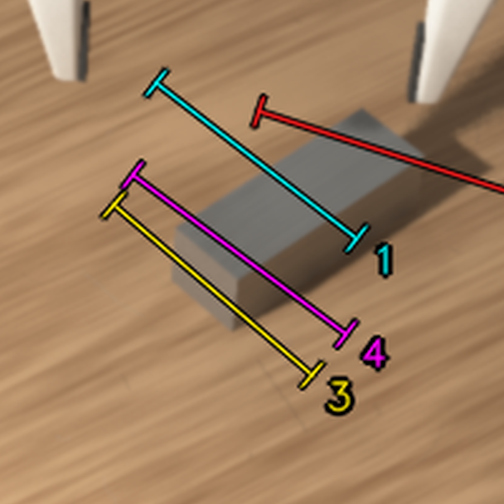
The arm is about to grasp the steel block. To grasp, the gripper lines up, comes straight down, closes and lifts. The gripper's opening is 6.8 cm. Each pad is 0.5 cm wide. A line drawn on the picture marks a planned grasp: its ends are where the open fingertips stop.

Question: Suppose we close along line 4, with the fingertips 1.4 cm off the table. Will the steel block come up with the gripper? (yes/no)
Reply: yes
